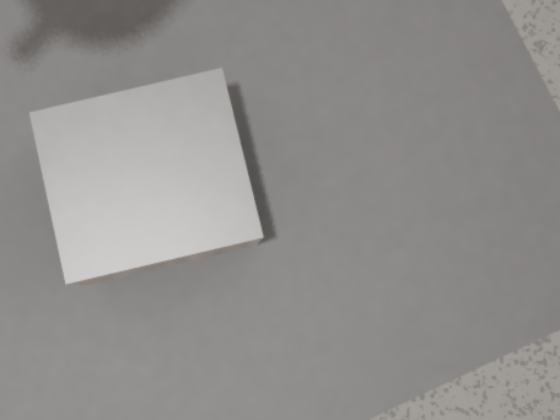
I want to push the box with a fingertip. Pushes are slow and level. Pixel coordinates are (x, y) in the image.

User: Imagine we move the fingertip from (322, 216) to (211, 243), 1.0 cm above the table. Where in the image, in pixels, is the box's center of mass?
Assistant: (151, 184)

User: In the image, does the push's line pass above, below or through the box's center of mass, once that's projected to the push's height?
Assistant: Below it

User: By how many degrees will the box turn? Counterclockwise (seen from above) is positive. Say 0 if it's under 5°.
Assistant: -18
